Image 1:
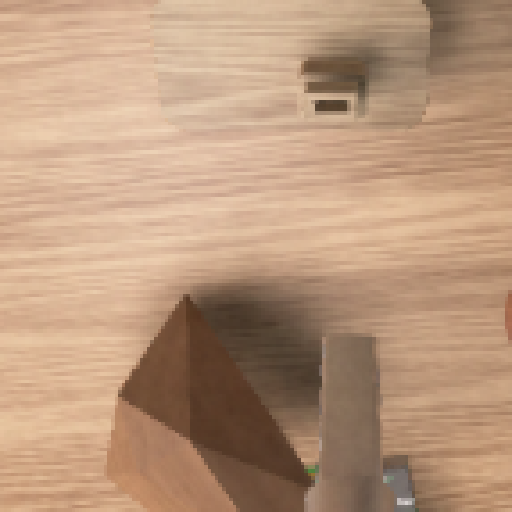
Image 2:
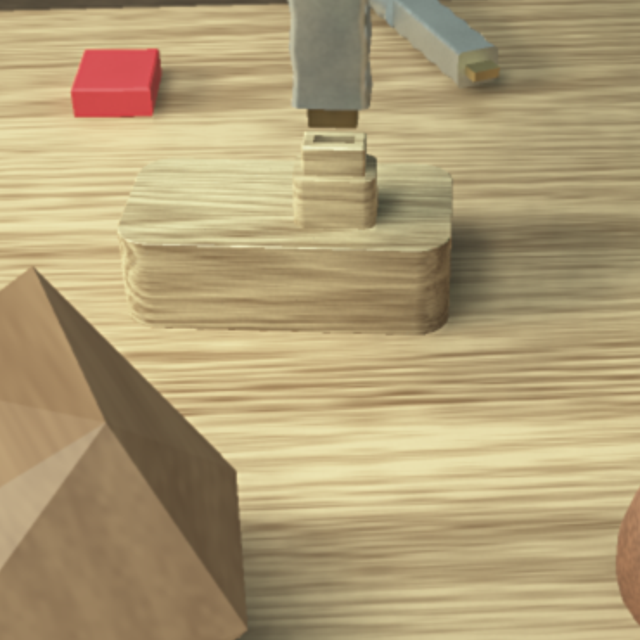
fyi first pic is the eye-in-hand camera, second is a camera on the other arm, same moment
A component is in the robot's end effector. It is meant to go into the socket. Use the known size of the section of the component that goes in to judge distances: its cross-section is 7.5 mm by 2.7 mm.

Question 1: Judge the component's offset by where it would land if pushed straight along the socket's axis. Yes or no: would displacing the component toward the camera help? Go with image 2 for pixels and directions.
No
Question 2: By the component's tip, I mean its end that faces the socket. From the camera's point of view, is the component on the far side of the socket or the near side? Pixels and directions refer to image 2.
The near side
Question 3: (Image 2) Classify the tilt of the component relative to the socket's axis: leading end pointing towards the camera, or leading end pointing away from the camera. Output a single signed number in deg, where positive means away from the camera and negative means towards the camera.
0
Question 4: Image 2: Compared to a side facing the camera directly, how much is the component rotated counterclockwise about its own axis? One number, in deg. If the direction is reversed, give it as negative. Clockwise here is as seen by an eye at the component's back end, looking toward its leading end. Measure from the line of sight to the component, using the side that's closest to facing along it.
-5
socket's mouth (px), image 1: (331, 106)
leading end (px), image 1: (350, 339)
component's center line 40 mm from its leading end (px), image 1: (350, 476)
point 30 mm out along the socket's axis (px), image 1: (328, 162)
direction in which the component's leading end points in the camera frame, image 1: [0.00, -0.46, 0.89]
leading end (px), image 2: (333, 124)
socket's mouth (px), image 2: (334, 139)
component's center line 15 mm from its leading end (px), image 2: (331, 32)
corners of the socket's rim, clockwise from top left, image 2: (314, 135), (355, 136), (354, 143), (313, 142)
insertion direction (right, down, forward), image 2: [0.00, 0.80, 0.60]
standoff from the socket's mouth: 26.0 mm
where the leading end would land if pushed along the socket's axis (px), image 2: (337, 267)
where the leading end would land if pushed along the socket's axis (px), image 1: (350, 276)
